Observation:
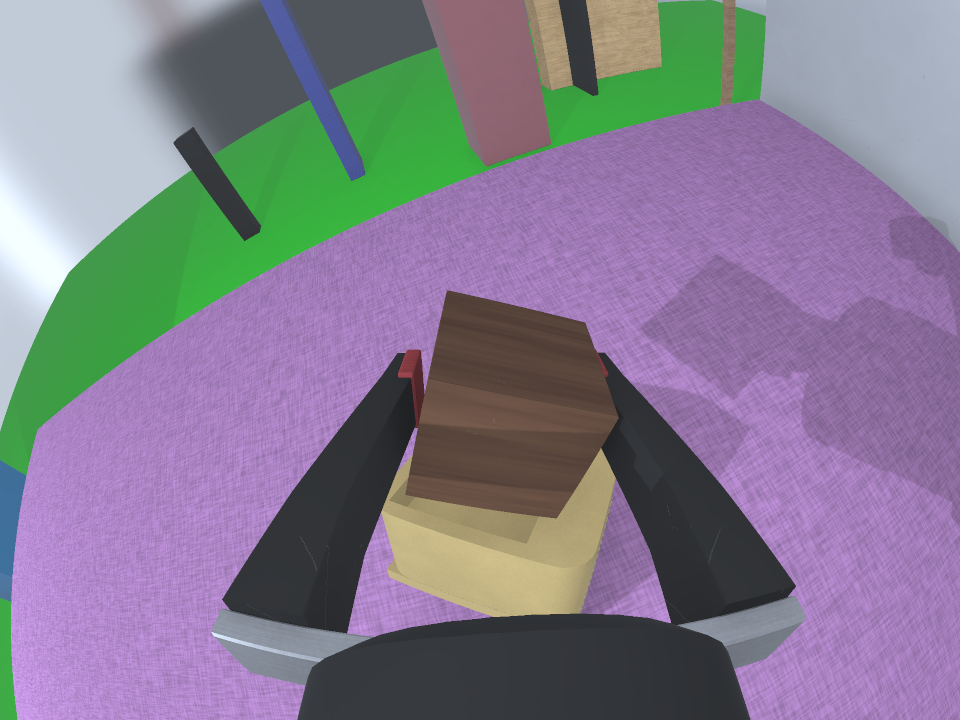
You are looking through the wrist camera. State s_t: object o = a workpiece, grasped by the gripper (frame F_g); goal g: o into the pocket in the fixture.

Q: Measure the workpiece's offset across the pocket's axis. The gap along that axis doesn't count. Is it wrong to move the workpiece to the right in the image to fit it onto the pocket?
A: Yes

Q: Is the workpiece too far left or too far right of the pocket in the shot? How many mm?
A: Right, 0.7 mm

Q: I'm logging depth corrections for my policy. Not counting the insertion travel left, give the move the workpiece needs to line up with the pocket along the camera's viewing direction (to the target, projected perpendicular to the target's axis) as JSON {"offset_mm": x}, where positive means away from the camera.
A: {"offset_mm": 8.9}

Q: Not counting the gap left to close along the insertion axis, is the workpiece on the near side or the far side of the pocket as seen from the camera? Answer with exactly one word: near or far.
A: near

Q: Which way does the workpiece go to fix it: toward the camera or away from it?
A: Away from the camera, 8.9 mm.

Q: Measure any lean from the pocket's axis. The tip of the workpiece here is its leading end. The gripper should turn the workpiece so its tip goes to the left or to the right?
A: So the tip goes to the right.

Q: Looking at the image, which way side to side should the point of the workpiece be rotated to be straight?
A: Right

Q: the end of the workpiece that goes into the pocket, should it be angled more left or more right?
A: right

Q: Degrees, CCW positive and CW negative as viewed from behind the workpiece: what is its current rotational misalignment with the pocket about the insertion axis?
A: 22.8°

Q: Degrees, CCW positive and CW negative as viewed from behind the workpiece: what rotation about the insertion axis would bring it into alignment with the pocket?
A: -22.8°

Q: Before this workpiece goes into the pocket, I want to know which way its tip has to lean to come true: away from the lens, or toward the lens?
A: Toward the lens
